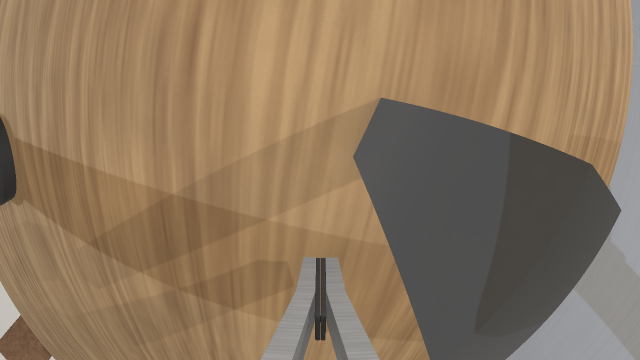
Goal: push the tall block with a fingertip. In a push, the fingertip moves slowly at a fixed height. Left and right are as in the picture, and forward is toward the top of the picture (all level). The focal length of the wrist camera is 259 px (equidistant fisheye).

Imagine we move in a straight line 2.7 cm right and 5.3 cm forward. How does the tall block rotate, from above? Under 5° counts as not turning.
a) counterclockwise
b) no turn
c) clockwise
a

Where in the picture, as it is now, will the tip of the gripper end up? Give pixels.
(390, 165)

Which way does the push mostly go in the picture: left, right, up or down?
up
